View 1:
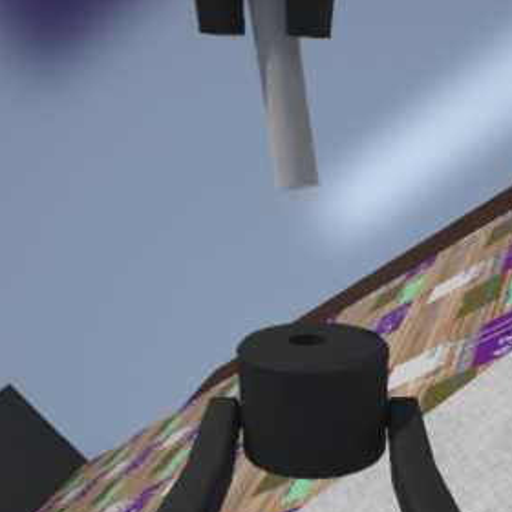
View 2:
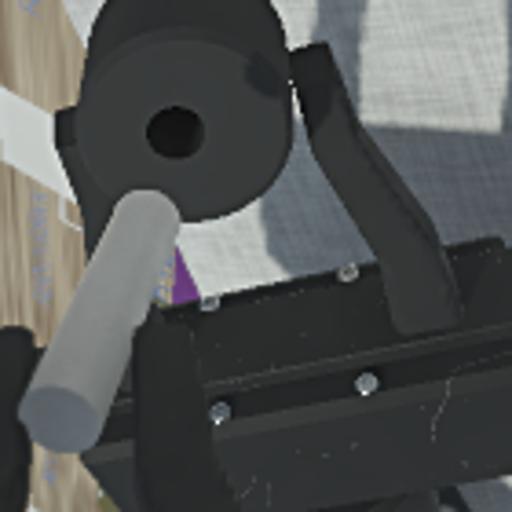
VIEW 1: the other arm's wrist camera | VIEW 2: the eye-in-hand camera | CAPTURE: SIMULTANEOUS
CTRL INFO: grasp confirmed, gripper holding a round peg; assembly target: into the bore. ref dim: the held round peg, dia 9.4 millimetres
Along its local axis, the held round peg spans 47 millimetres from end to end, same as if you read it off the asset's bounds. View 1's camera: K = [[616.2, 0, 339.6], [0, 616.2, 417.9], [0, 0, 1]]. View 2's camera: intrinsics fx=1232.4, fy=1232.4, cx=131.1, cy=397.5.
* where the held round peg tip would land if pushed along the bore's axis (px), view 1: (302, 332)
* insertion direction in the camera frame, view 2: [0.05, -0.66, 0.75]
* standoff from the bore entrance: 33.4 mm
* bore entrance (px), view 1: (308, 339)
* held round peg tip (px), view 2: (147, 219)
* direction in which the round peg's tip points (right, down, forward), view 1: [0.14, 0.95, 0.29]
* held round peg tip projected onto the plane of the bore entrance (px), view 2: (156, 104)
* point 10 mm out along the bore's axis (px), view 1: (307, 297)
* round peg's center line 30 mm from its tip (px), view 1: (276, 36)
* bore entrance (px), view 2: (175, 133)
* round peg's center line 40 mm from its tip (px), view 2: (74, 385)
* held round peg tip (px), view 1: (298, 187)
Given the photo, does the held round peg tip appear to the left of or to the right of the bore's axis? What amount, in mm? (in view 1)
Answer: left, 1.3 mm
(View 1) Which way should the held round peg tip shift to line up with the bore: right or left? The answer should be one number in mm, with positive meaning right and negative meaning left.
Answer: 1.3
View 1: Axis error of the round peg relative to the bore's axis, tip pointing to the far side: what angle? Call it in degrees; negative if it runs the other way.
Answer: -7
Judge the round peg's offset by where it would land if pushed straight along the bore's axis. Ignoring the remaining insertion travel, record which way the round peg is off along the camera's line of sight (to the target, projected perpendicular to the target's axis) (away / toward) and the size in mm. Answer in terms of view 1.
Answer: Away, 5.9 mm
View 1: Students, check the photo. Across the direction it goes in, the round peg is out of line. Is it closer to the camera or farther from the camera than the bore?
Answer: Farther
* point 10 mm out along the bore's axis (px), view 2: (174, 165)
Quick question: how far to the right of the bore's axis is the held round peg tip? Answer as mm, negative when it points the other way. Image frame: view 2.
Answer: -3.4
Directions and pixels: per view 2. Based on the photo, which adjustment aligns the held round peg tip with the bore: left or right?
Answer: right
